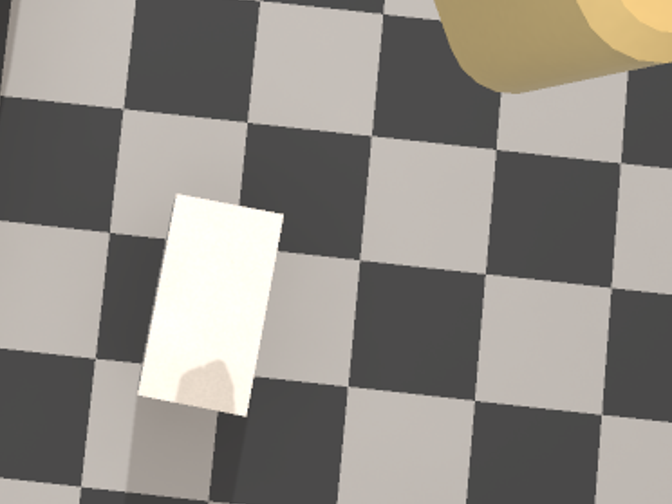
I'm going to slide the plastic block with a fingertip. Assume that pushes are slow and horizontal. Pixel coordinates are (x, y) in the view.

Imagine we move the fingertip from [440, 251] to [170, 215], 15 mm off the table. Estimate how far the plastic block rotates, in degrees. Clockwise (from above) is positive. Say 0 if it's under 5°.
-58
